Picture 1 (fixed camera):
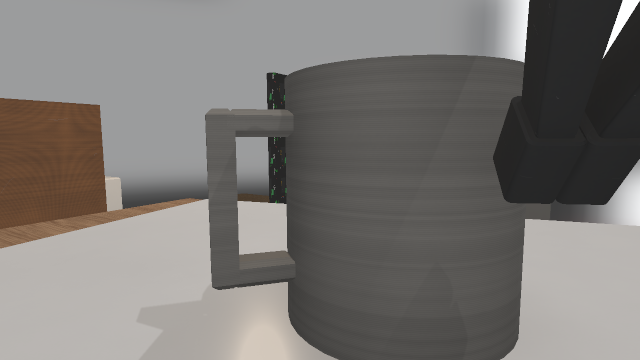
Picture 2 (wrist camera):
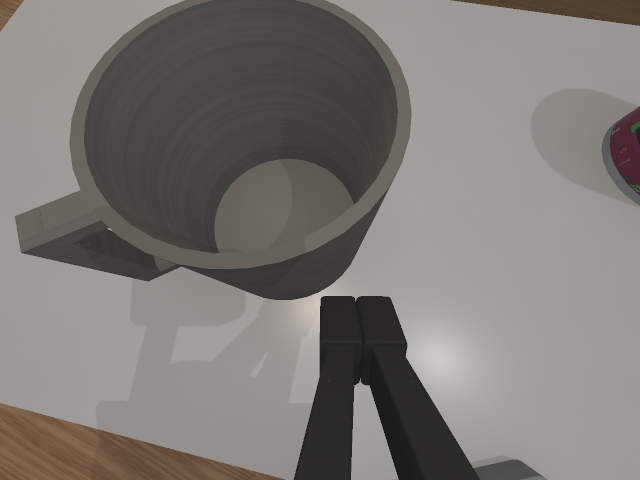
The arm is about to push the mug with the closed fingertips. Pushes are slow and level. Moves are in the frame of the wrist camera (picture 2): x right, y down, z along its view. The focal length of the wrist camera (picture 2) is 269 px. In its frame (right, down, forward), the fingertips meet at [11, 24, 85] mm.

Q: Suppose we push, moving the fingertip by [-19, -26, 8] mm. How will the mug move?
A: It slides along with almost no turn.

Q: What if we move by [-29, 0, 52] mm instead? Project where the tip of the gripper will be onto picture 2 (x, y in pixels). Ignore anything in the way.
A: [284, 287]

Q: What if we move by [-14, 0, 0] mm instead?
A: [310, 315]

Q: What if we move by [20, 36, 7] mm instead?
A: [409, 417]

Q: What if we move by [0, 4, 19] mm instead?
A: [348, 311]
